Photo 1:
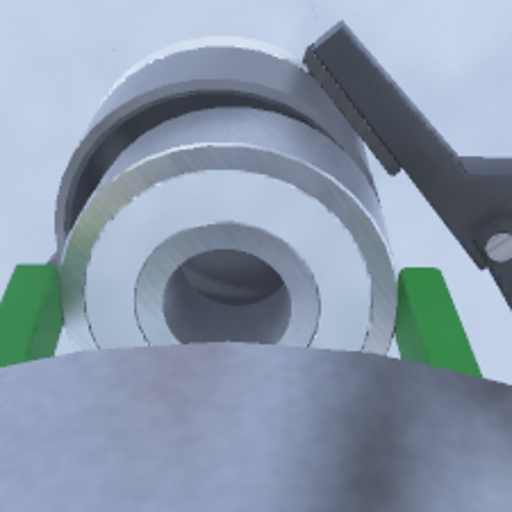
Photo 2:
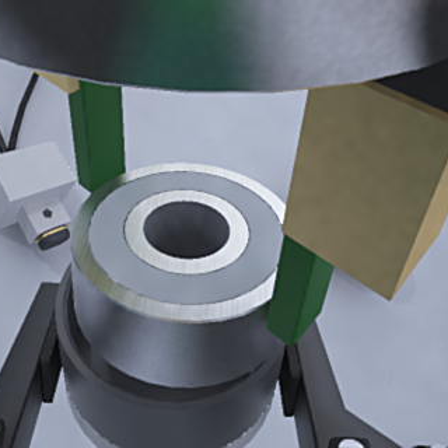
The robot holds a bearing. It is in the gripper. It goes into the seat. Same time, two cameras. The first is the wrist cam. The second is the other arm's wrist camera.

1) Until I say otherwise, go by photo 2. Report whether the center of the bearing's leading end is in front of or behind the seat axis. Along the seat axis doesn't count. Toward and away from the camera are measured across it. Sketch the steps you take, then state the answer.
Photo 2: leading end at (183, 289), seat at (173, 295)
Photo 1: leading end at (235, 255), seat at (218, 239)
Let g be the gap along the axis, d the offset away from photo 2's camera, and s the offset to the right in photo 2
s ≈ 1.9 mm
In photo 2 it looks 1.1 mm out along the axis: 0.62 g + 0.78 d - 0.01 s = 1.1
In photo 1 it looks 1.9 mm out along the axis: 0.46 g - 0.62 d - 0.64 s = 1.9
Solving: g = 4.2 mm, d = -1.9 mm
Answer: In front
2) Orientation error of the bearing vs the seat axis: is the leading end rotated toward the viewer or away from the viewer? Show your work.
If it were straight, the bearing would be seen about 39° from end-on
It's seen about 43° from end-on
Its tail end leans 43 - 39 = 4° away from the viewer, so its leading end points toward the viewer
Answer: Toward
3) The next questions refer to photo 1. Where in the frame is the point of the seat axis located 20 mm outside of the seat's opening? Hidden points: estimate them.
(210, 312)
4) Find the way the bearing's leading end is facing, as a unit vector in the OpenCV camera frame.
[0.06, -0.45, 0.89]
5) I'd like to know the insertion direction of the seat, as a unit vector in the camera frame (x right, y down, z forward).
[0.02, -0.51, 0.86]
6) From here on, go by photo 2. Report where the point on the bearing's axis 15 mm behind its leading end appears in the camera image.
(186, 231)
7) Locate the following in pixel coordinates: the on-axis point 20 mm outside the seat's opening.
(176, 224)
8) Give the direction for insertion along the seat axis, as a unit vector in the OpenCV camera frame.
[-0.03, 0.83, 0.55]
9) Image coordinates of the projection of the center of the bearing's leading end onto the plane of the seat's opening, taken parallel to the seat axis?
(182, 303)
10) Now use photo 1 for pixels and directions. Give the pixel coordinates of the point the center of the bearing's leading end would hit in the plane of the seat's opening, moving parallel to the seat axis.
(236, 241)
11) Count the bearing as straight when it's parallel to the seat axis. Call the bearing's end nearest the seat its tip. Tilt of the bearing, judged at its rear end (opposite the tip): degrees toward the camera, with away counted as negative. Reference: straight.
3°
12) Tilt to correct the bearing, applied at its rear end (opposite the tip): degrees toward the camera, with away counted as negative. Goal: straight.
-3°
